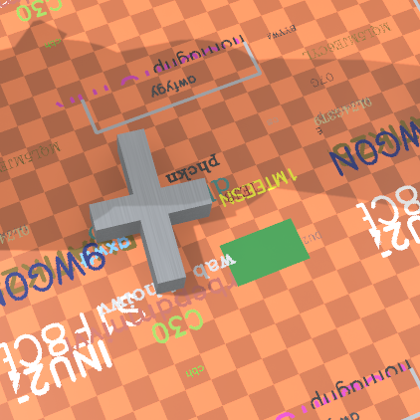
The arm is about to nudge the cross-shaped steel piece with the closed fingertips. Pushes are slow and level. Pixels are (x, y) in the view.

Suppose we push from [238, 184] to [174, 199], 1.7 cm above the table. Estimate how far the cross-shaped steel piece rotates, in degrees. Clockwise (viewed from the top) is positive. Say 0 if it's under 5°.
0
